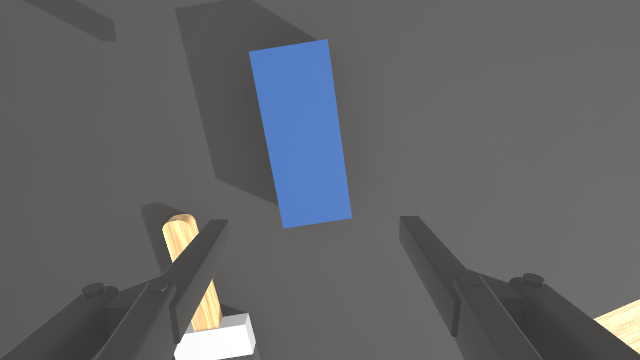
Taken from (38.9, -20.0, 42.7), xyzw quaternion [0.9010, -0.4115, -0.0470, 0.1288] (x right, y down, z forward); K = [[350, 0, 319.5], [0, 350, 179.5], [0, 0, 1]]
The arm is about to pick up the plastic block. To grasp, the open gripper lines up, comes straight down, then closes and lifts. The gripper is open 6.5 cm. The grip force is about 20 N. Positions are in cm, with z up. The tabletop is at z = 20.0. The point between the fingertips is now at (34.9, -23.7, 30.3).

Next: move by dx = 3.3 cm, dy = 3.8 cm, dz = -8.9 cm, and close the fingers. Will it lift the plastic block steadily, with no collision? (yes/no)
yes

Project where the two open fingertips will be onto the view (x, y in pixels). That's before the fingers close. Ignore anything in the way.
(247, 90) and (357, 89)

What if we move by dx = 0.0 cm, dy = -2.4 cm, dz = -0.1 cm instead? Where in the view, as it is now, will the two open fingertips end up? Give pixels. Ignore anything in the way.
(279, 267) and (441, 263)

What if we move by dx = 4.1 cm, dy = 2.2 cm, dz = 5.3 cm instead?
(203, 132) and (523, 128)
